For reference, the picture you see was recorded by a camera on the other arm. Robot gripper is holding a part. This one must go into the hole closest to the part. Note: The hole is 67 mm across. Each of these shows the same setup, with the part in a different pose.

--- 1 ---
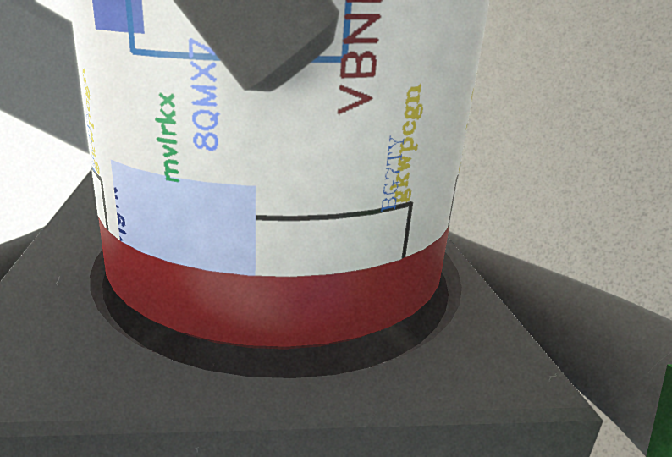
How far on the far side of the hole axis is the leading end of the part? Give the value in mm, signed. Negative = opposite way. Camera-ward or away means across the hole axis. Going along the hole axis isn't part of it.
0.0
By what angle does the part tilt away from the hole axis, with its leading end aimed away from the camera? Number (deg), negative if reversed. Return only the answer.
0
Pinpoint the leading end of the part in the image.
(272, 254)
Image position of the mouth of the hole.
(275, 257)
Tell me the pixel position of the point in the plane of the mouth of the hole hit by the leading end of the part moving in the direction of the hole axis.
(272, 257)
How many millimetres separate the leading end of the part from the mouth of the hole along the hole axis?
0.7 mm

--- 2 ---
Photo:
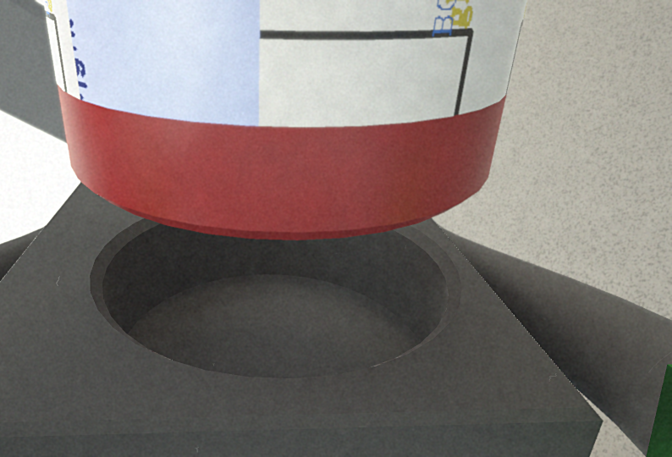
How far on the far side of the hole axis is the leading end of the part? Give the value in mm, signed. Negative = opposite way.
-9.7
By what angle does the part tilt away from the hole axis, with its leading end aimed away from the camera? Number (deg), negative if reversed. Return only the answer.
2
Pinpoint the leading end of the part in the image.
(278, 154)
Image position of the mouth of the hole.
(275, 257)
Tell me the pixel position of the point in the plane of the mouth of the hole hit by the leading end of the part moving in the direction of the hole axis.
(274, 282)
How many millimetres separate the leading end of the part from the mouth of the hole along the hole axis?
24.2 mm
